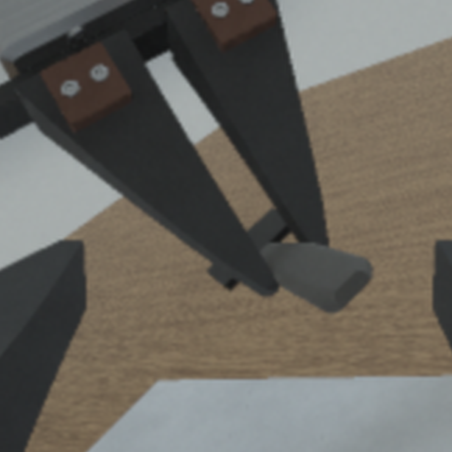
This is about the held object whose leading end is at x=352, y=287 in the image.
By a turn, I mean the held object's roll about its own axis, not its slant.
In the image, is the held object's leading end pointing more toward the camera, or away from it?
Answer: Toward
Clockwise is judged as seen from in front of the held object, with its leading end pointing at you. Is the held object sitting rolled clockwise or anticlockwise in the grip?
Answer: Anticlockwise
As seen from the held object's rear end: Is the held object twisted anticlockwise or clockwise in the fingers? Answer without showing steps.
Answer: Clockwise
